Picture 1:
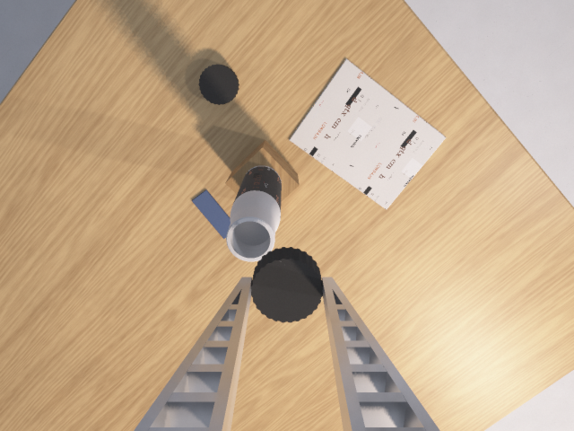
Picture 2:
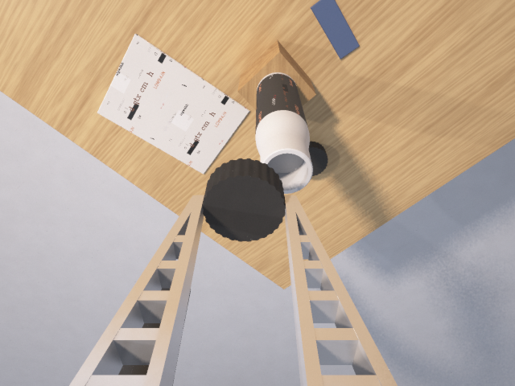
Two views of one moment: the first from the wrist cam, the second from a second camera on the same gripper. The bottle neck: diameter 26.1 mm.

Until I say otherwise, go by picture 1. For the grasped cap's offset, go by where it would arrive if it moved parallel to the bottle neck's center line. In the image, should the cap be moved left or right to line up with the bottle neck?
Left
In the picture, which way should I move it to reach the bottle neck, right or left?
left
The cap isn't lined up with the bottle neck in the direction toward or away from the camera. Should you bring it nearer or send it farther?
Nearer
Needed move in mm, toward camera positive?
5.6 mm
